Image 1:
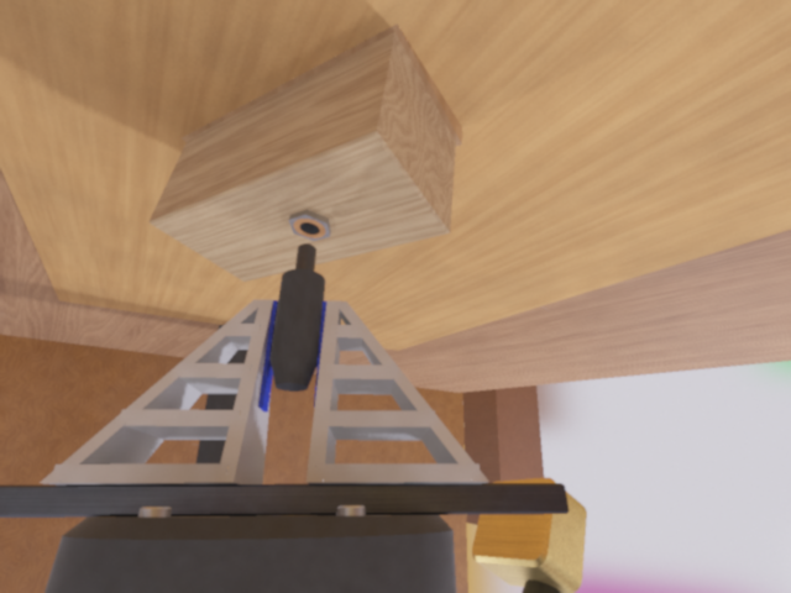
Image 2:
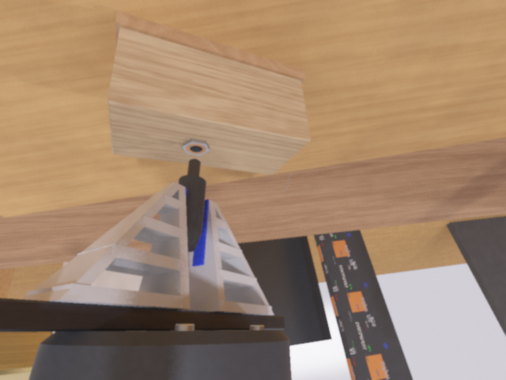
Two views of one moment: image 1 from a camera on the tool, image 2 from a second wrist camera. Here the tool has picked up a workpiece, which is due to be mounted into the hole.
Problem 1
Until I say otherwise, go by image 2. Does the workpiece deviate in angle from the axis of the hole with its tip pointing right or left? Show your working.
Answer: Tip at (194, 160)
30 mm back along its center line: (187, 222)
If it were straight, that would be at (193, 223)
The difference has a component of 5.8 px left
At about 2.46 px/mm, that's 5.8 / 2.46 = 2.4 mm
Its tail end leans asin(2.4 / 30) = 5° that way, so its tip points right
=> right
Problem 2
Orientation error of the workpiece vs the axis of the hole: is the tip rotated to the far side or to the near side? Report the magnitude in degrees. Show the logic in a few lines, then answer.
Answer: Tip at (194, 160)
30 mm back along its center line: (187, 222)
If it were straight, that would be at (193, 223)
The difference has a component of 1.5 px to the near side
At about 0.63 px/mm, that's 1.5 / 0.63 = 2.4 mm
Its tail end leans asin(2.4 / 30) = 5° that way, so its tip points to the far side
=> far side, 5°
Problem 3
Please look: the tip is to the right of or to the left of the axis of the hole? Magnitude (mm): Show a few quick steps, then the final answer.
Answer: Tip at (194, 160), hole at (196, 149)
Gap along the axis ≈ 6.5 mm
Pushed straight in, it lands at (195, 148)
Its miss has a component of 1.0 px left
Scale that way ≈ 2.16 px/mm
Offset = 1.0 / 2.16 = 0.5 mm
=> left, 0.5 mm
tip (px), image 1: (307, 246)
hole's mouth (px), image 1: (309, 228)
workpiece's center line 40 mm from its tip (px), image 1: (292, 381)
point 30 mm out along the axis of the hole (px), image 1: (286, 319)
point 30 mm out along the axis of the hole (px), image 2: (195, 209)
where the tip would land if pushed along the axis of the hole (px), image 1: (311, 228)
